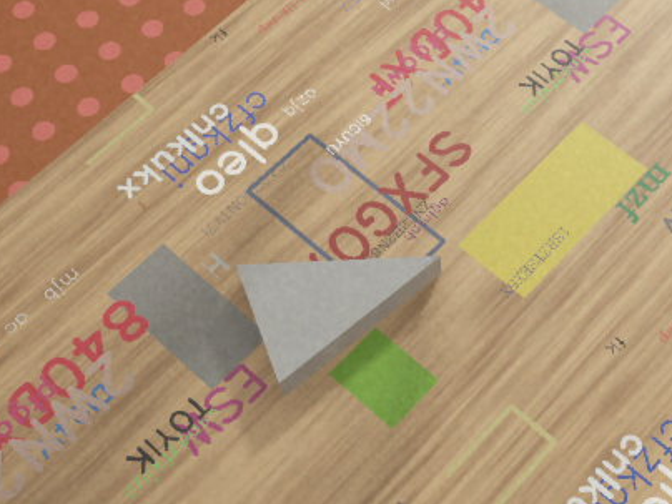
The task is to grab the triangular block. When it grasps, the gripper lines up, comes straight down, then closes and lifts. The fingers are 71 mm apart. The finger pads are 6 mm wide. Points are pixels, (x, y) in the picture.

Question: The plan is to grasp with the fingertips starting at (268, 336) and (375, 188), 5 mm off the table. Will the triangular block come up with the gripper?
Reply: No.
